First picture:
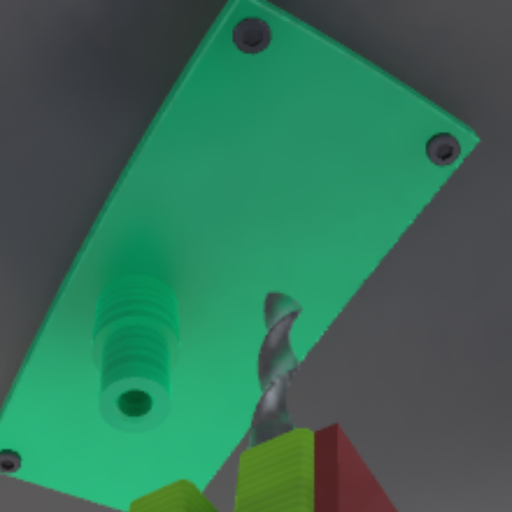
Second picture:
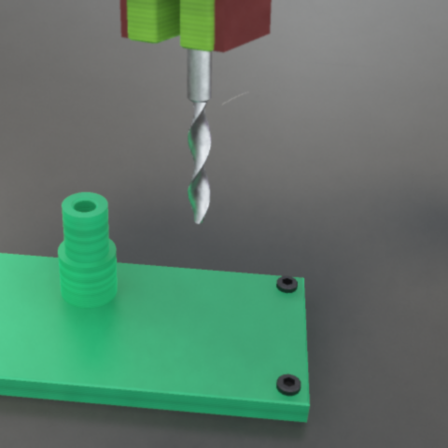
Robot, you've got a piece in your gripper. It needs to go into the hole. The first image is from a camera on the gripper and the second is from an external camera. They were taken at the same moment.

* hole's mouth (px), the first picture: (134, 406)
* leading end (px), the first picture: (283, 301)
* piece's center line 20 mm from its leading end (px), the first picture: (277, 377)
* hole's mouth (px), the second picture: (84, 204)
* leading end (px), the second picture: (198, 218)
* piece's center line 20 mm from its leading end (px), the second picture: (199, 147)
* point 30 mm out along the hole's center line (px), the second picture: (79, 107)
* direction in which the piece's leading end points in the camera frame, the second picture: [0.00, 0.90, 0.44]
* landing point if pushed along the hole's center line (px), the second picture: (198, 233)
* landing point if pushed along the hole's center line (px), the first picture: (280, 285)
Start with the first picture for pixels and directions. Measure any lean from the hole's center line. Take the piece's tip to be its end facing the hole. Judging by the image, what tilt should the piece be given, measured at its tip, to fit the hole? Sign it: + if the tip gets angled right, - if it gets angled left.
-9°
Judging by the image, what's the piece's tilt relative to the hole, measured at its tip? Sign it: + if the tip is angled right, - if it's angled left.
9°
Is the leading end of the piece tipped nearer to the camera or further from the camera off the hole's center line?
further
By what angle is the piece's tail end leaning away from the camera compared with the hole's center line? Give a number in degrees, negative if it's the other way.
-2
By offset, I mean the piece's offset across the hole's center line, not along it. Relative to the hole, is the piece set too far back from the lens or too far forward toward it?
Too far forward toward the lens, 22.0 mm.
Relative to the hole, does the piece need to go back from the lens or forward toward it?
Back from the lens, 22.0 mm.
